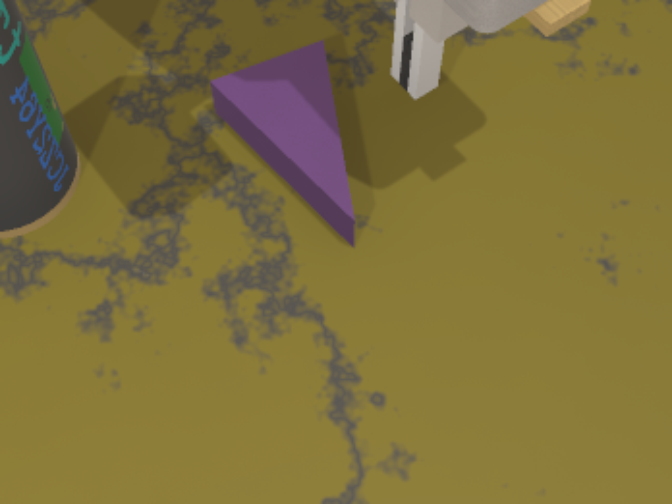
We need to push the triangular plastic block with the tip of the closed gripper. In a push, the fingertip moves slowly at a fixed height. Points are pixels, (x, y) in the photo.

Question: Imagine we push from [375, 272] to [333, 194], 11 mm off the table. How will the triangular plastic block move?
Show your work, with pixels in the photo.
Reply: In the photo, it goes mostly up.
The center of mass is at [295, 126].
The push's line passes through the center of mass.
Pushing up, through the center of mass, slides it with almost no turn.
Answer: It slides along with almost no turn.
